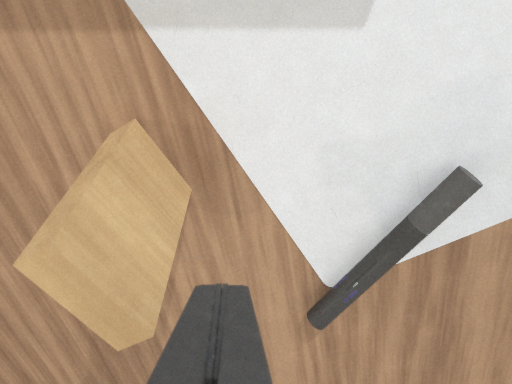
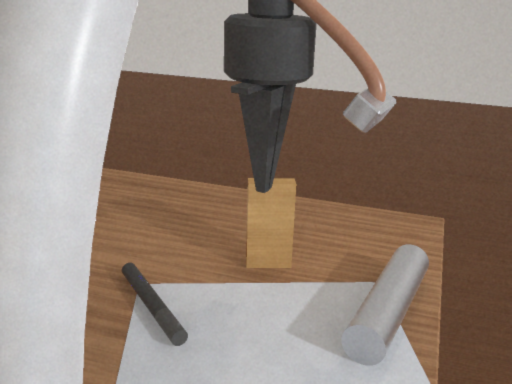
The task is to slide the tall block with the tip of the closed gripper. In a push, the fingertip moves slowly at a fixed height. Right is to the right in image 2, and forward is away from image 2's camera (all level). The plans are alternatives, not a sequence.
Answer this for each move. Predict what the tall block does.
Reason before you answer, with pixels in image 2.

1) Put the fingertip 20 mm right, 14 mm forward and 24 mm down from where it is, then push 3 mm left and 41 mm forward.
Center of mass: (270, 223)
Path: (282, 207) to (278, 192)
The push is 87 mm up, and the edge of the base is 9 mm past the center of mass.
Tipping takes table friction over about 0.1, and most tables have more.
Answer: It starts to tip over.

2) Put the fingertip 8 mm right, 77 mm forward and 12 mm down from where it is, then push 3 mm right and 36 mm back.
Center of mass: (270, 223)
Path: (269, 175) to (273, 187)
The push is 99 mm up, and the edge of the base is 9 mm past the center of mass.
Tipping takes table friction over about 0.1, and most tables have more.
Answer: It starts to tip over.
